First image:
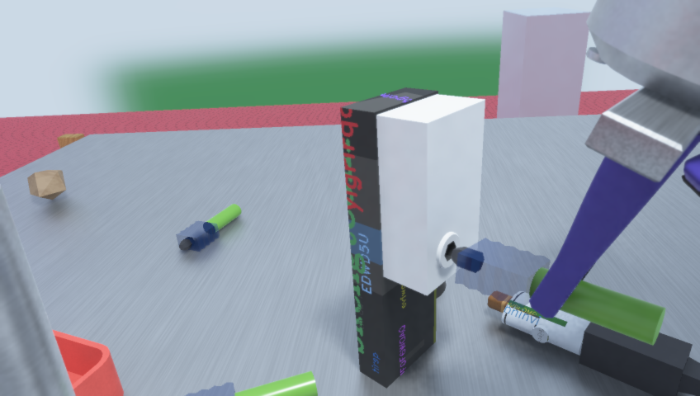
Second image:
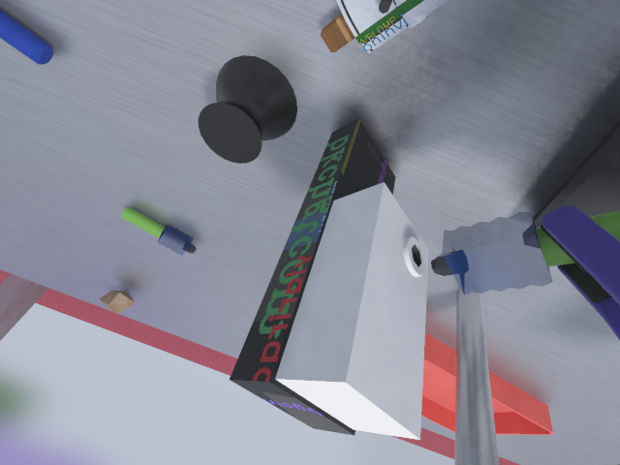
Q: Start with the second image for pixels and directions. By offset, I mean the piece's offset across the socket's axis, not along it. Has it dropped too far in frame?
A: Yes

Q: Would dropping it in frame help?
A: No

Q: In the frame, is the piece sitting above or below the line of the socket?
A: Below

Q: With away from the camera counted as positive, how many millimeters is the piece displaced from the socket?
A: 1.6 mm
